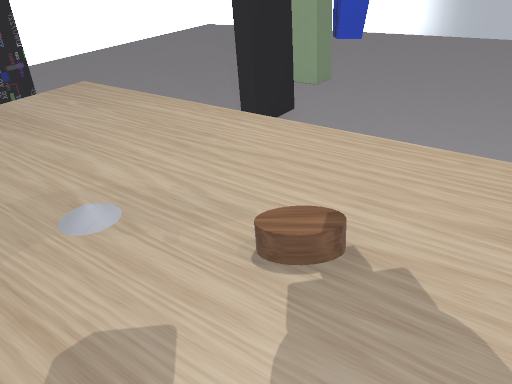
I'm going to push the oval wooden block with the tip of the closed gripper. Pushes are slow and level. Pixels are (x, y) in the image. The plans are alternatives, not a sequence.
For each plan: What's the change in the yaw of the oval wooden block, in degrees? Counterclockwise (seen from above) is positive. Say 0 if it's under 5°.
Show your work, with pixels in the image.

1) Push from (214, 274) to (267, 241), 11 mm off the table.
Center of mass: (300, 234)
Looking along the push, its line passes 15 mm left of the center of mass.
Pushing on the left turns it clockwise.
Answer: -18

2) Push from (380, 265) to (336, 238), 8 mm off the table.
Center of mass: (300, 234)
Looking along the push, its line passes 23 mm right of the center of mass.
Pushing on the right turns it counterclockwise.
Answer: 22

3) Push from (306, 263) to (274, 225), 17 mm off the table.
Center of mass: (300, 234)
Looking along the push, its line passes 14 mm left of the center of mass.
Pushing on the left turns it clockwise.
Answer: -27
